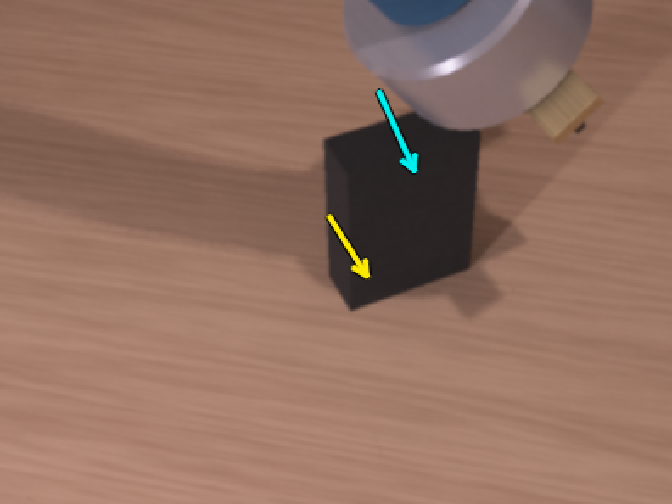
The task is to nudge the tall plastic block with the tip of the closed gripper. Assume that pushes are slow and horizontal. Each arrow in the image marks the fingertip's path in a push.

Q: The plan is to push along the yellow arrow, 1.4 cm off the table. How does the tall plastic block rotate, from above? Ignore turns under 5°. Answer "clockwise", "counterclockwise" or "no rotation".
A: counterclockwise
